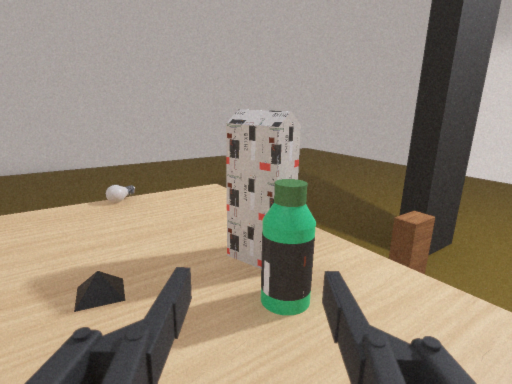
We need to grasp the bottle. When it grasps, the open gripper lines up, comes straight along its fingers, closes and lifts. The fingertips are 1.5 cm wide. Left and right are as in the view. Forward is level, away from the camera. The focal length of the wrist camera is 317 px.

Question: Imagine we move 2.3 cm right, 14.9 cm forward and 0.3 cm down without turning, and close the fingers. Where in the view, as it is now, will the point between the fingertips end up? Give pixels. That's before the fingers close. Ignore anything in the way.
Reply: (282, 194)

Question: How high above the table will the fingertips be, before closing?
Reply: 10.6 cm

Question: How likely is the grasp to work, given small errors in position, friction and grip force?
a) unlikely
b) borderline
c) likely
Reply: c
